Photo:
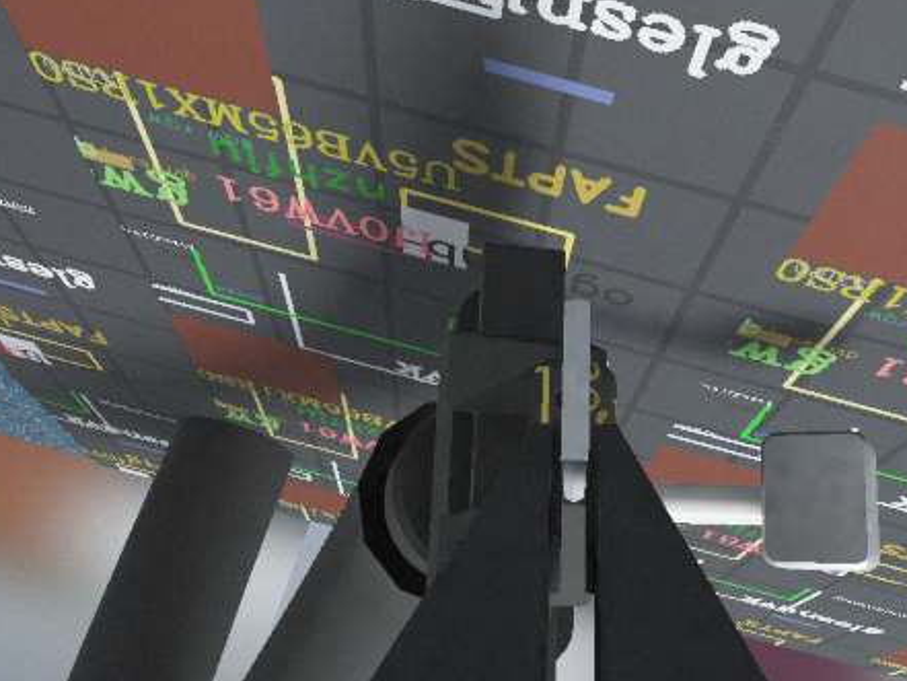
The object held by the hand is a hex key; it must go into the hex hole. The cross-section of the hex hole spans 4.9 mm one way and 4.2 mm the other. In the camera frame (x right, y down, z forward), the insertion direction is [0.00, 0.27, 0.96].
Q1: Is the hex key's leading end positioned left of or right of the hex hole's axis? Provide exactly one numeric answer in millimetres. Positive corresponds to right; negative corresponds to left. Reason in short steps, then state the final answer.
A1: Leading end at (574, 491), hex hole at (566, 397)
Gap along the axis ≈ 2.9 mm
Pushed straight in, it lands at (574, 493)
Its miss has a component of 7.4 px right
Scale that way ≈ 5.14 px/mm
Offset = 7.4 / 5.14 = 1.4 mm
Answer: 1.4
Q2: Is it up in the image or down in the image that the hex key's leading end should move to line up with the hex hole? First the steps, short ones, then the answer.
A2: Leading end at (574, 491), hex hole at (566, 397)
Gap along the axis ≈ 2.9 mm
Pushed straight in, it lands at (574, 493)
Its miss has a component of 95.4 px down in the image
Scale that way ≈ 5.12 px/mm
Offset = 95.4 / 5.12 = 18.6 mm
Answer: Up
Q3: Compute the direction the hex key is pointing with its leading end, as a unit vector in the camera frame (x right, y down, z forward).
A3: [0.00, 0.27, 0.96]
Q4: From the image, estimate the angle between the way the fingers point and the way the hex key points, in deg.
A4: 55
